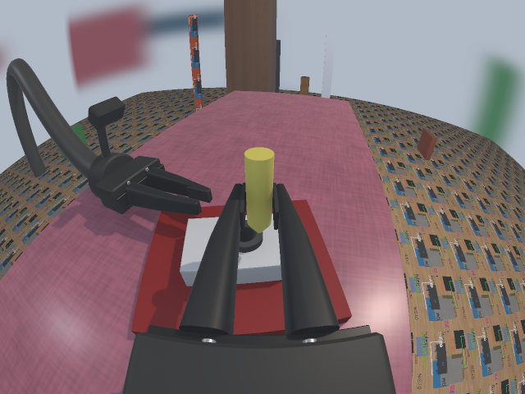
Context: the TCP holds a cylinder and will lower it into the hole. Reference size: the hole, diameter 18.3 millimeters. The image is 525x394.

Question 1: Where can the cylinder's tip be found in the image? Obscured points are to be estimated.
[259, 231]

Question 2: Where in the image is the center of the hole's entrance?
[244, 232]

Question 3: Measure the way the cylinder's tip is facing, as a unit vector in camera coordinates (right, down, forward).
[0.00, 0.79, 0.61]

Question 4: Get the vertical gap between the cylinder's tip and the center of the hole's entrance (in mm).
17 mm

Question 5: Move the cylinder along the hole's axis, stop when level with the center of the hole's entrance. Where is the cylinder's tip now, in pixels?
[259, 245]

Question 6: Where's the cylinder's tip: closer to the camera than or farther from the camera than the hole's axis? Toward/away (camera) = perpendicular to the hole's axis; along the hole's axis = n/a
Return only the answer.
closer

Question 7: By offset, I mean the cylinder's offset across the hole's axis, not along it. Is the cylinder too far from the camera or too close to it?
Too close to the camera, by 15 mm.
